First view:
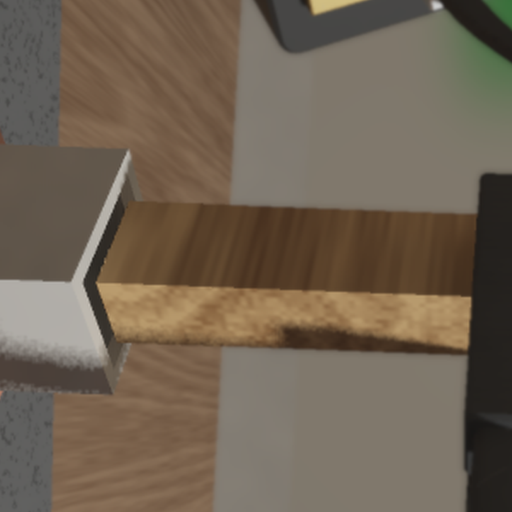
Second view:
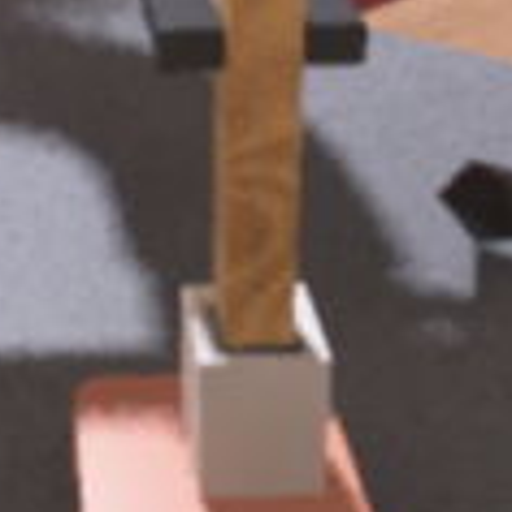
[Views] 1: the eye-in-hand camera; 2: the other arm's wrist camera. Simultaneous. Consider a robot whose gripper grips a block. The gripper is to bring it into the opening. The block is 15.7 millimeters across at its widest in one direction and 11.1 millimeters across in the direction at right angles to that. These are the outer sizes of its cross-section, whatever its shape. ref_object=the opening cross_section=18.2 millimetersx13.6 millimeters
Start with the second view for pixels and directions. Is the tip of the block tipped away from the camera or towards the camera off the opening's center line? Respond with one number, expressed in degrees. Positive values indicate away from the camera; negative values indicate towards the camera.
0

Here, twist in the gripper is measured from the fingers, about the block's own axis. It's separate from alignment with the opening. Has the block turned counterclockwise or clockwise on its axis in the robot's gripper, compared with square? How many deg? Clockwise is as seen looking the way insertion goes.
0°

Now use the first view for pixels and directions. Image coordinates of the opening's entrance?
(120, 271)

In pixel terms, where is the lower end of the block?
(122, 271)

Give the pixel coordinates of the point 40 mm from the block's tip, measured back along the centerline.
(421, 282)

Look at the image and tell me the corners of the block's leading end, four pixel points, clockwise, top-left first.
(128, 200), (146, 260), (115, 342), (94, 282)

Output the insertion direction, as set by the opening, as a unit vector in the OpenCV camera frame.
[-1.00, -0.04, 0.01]

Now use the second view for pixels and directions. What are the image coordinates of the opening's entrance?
(252, 322)

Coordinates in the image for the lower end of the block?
(252, 321)

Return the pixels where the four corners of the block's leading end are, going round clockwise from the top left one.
(213, 299), (278, 297), (294, 344), (225, 346)

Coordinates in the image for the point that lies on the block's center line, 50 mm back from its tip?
(258, 45)

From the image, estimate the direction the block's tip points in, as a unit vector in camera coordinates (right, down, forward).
[0.06, 0.93, 0.35]

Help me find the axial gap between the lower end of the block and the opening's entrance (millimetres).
0.1 mm

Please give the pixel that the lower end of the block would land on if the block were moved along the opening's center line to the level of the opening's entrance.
(252, 322)

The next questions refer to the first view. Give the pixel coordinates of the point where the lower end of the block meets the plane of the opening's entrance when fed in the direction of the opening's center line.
(120, 271)
